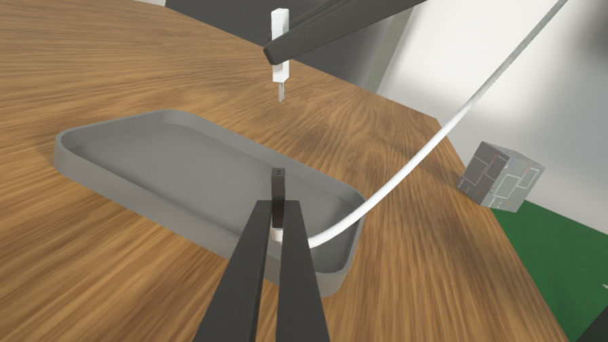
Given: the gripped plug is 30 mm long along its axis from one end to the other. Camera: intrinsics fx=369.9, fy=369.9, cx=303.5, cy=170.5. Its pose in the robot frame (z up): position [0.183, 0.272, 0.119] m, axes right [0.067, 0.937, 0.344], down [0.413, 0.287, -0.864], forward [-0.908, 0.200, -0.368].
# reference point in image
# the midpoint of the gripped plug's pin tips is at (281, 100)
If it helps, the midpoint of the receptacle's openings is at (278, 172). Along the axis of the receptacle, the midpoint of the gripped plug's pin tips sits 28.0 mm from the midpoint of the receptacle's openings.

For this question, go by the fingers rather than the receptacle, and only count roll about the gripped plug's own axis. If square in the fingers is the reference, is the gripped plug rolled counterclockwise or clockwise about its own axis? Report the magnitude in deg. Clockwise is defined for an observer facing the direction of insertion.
Hard to tell from this view: probably between 61° clockwise and 11° clockwise. I'd look again from closer, or from another side.
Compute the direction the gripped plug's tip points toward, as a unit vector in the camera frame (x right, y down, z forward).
[-0.02, 0.84, 0.54]
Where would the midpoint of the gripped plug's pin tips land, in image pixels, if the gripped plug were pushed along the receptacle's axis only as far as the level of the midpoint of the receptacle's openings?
(281, 171)
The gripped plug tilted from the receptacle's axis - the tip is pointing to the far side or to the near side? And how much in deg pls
far side, 9°
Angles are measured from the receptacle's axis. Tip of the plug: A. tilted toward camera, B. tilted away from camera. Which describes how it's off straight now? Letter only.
B
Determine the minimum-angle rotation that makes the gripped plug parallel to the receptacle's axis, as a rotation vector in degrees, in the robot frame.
[0, -8, -3]
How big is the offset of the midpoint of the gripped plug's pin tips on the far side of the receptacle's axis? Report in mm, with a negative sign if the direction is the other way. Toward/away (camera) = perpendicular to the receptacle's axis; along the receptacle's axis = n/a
0.1
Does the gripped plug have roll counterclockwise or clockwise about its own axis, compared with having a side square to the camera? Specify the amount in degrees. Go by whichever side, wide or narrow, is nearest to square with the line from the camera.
Hard to tell from this view: somewhere between 45° clockwise and 5° counterclockwise. A closer look or another angle would help.
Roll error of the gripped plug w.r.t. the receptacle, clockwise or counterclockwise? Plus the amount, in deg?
Hard to tell from this view: somewhere between 37° clockwise and 13° counterclockwise. I'd look again from closer, or from another side.
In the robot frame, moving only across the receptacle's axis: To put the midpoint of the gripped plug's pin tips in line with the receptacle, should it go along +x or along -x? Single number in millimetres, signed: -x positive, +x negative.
-0.1
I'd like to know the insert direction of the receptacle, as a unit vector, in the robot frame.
[0.00, 0.33, -0.94]
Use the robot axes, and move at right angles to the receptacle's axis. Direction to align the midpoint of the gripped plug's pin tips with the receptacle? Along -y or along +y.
-y
